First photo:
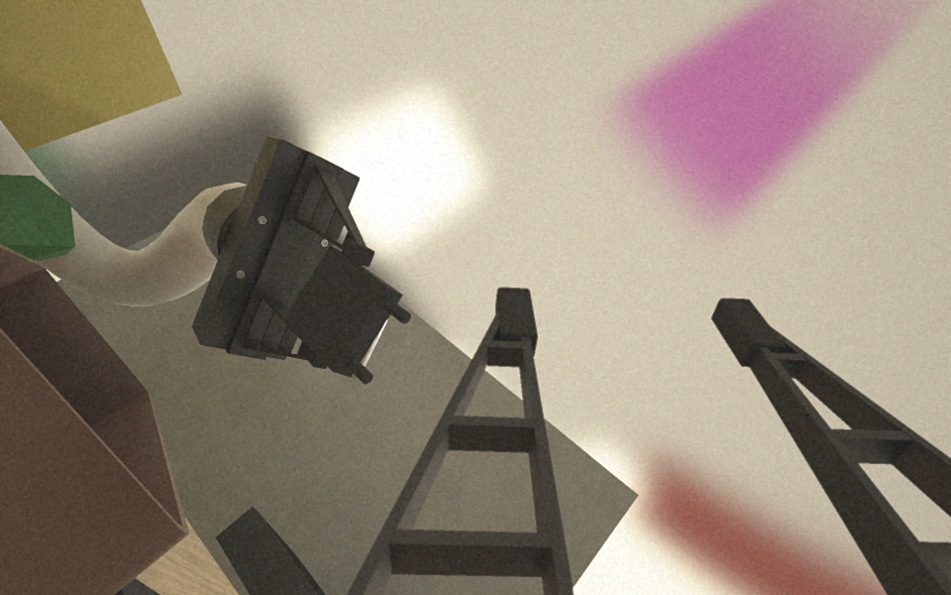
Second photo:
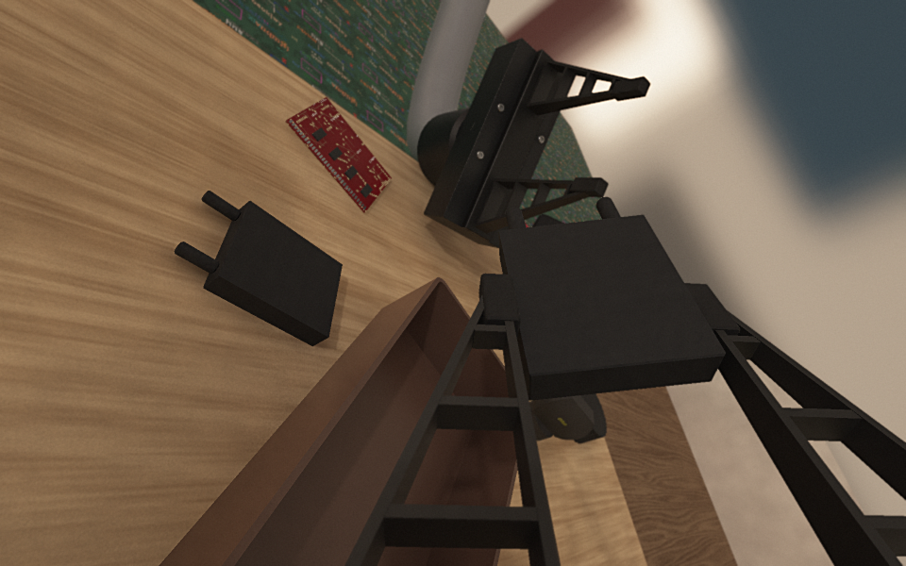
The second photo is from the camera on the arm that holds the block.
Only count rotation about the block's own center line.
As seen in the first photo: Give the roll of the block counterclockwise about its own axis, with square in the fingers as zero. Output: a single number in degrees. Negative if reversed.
-9
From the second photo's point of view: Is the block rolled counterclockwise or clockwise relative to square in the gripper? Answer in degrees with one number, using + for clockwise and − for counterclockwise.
-9
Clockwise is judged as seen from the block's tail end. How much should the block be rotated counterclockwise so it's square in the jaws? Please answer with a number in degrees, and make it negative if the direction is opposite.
-9
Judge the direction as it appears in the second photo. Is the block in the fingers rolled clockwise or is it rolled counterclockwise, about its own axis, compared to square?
Counterclockwise
